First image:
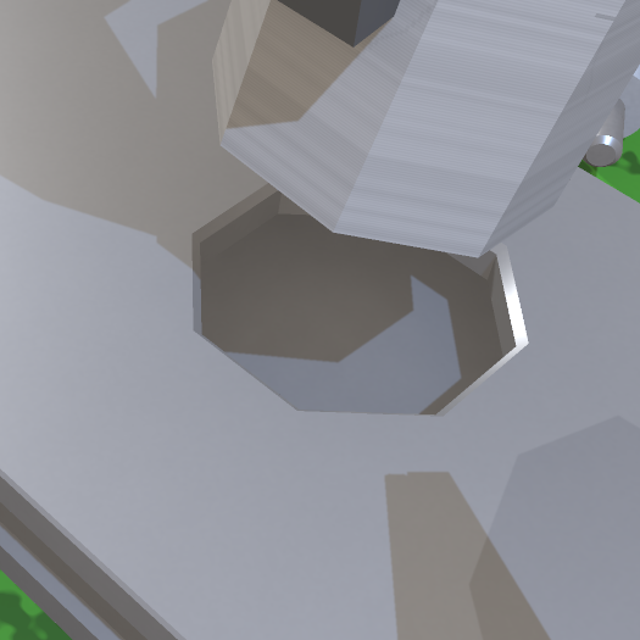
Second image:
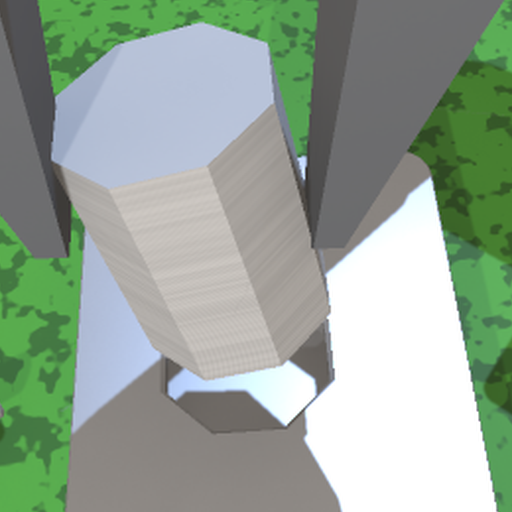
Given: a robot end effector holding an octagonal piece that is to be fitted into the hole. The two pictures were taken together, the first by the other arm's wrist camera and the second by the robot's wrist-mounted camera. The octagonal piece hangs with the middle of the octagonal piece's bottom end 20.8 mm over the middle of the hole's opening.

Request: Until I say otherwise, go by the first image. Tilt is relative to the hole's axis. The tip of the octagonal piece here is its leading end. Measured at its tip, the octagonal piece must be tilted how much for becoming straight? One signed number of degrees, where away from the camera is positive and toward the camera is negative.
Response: +6°
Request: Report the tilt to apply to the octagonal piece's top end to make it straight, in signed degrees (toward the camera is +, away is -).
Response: +6°
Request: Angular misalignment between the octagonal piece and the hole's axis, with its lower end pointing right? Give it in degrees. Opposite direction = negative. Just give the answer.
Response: -10
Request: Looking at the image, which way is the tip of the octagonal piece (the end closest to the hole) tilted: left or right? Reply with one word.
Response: left
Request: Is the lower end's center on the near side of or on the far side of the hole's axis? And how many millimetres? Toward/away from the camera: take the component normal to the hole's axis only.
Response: 1 mm to the far side
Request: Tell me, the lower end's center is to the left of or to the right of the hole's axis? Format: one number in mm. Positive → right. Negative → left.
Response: -1
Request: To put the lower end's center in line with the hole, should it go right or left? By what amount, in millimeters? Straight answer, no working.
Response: 1 mm right
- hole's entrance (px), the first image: [355, 286]
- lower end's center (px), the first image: [380, 132]
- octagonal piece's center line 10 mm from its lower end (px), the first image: [419, 46]
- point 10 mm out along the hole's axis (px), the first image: [371, 220]
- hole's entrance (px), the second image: [246, 355]
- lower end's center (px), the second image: [239, 302]
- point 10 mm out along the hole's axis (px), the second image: [242, 328]
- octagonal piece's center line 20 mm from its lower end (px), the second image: [209, 227]
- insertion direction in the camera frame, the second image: [0.06, 0.50, 0.87]
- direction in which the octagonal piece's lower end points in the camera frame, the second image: [0.24, 0.55, 0.80]
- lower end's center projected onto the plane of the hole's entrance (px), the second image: [246, 360]
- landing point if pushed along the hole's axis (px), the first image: [345, 280]
